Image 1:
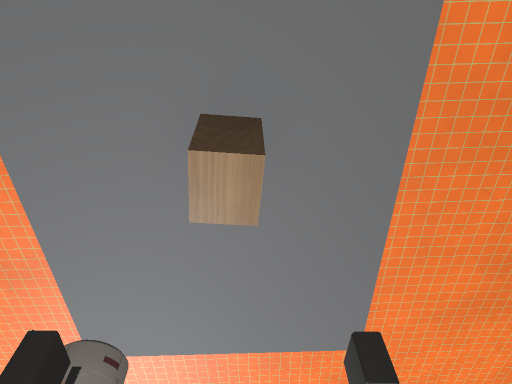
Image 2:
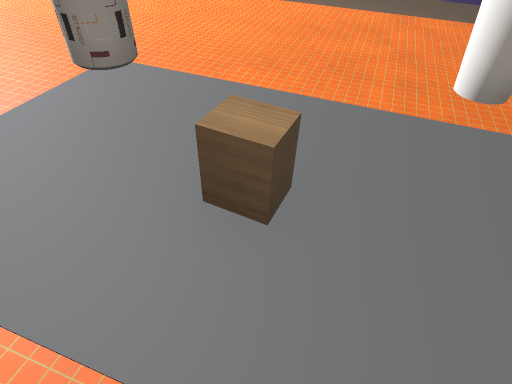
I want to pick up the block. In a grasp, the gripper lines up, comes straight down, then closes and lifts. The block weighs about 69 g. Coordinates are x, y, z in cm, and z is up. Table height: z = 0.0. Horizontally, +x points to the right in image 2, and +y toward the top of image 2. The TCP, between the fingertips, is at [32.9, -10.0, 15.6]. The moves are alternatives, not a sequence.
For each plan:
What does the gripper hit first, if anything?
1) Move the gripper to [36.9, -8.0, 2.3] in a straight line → The block
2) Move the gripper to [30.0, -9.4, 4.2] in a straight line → Nothing
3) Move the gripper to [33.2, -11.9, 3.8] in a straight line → Nothing
